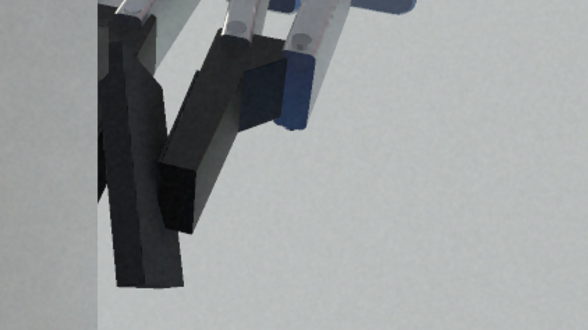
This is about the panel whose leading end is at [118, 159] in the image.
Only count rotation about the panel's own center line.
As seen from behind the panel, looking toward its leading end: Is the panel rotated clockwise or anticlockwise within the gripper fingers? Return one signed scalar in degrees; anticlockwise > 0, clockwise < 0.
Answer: -20

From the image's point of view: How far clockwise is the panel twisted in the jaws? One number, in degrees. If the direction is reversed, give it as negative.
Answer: -20

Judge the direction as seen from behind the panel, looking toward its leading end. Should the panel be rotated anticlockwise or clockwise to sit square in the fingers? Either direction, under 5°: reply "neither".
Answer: Anticlockwise
